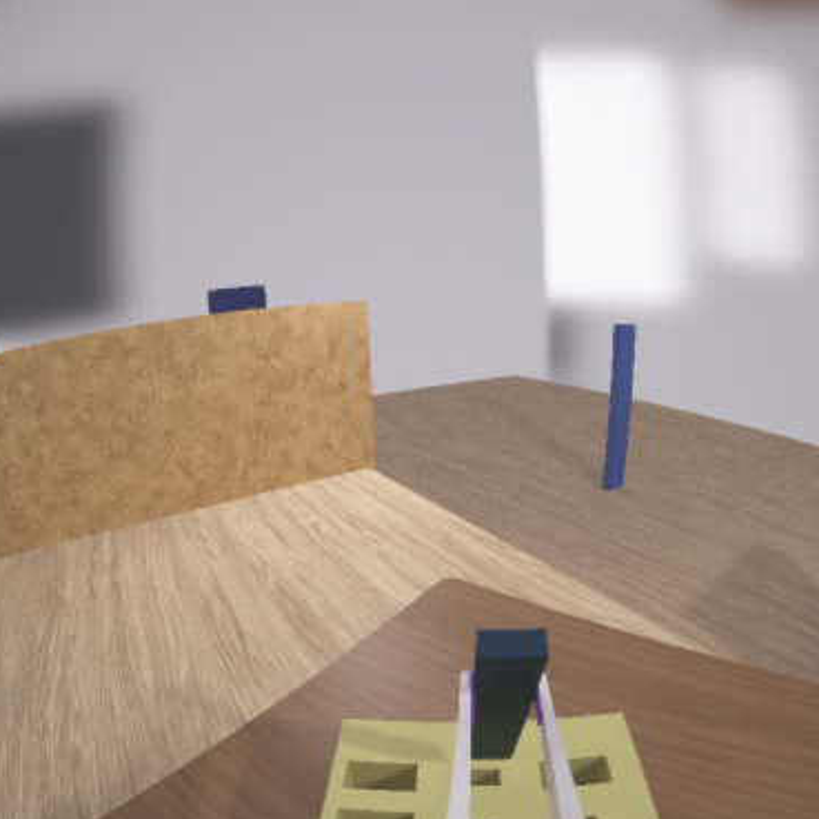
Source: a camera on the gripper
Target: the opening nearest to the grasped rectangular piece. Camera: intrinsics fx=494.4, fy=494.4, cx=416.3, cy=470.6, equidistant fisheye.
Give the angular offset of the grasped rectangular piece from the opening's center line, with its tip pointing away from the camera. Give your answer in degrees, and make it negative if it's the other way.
21

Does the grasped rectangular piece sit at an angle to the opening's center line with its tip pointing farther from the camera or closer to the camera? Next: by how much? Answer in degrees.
Farther, 21 degrees

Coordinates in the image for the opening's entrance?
(479, 777)

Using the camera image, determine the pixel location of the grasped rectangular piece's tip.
(489, 750)

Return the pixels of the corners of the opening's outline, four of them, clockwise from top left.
(457, 769), (500, 768), (501, 785), (457, 786)

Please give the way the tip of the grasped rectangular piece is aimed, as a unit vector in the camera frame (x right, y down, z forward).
[0.06, 0.75, 0.66]

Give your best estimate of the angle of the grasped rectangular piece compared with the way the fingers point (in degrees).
69 degrees

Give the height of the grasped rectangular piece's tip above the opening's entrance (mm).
25.0 mm

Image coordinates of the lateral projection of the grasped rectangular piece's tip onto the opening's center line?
(482, 748)

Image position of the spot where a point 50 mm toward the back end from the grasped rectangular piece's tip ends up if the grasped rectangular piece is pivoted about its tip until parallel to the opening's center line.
(497, 674)

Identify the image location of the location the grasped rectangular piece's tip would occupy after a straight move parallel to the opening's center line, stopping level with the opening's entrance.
(486, 780)
